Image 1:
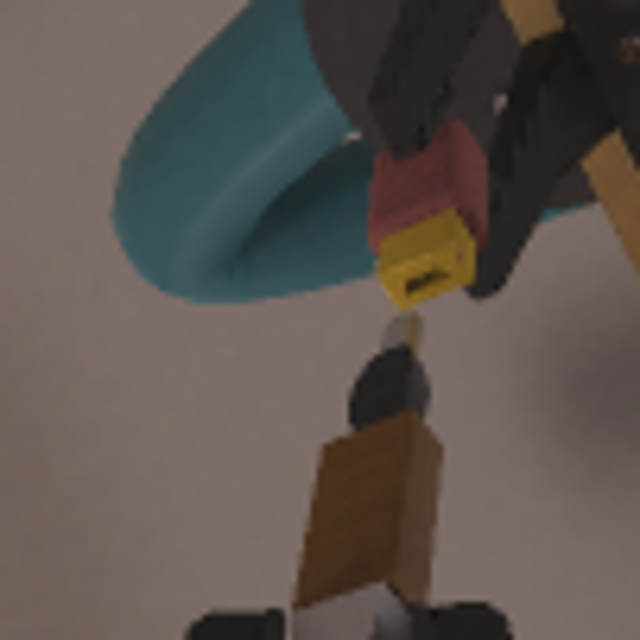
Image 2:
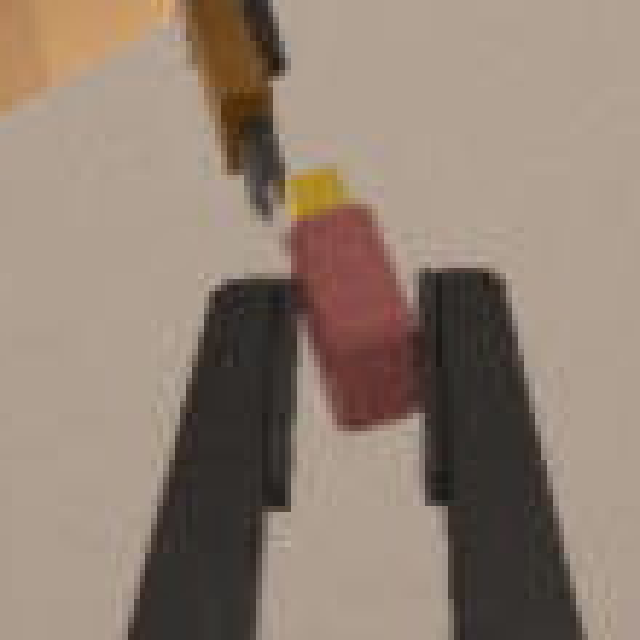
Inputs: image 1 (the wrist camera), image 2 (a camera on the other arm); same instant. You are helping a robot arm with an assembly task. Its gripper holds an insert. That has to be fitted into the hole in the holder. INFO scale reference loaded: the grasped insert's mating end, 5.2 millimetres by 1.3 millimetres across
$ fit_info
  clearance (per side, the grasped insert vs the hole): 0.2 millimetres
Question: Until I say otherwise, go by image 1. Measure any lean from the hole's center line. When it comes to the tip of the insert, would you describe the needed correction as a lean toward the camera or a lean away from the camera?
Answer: Away
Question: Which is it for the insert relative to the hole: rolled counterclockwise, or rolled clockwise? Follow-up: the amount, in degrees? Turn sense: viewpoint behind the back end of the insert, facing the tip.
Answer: Can't tell exactly from this view: somewhere between 16 degrees clockwise and 14 degrees counterclockwise. I'd look again from closer, or from another side.
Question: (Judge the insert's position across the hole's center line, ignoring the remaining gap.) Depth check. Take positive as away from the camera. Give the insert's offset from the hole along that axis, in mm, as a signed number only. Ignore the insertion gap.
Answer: +5.1
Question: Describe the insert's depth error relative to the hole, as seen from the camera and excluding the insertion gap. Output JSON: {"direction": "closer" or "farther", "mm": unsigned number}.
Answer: {"direction": "farther", "mm": 5.1}
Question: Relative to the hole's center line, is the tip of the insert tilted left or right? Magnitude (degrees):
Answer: right, 3 degrees
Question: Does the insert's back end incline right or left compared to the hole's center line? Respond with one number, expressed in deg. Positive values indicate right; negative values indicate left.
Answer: -3
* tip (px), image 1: (400, 318)
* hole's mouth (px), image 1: (426, 280)
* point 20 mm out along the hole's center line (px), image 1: (420, 403)
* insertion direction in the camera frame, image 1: [0.03, -0.54, 0.84]
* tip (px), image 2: (287, 243)
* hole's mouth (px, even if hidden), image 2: (314, 203)
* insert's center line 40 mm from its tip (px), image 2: (218, 38)
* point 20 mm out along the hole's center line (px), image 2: (272, 84)
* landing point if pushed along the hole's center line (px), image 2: (288, 245)
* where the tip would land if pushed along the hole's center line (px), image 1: (401, 317)
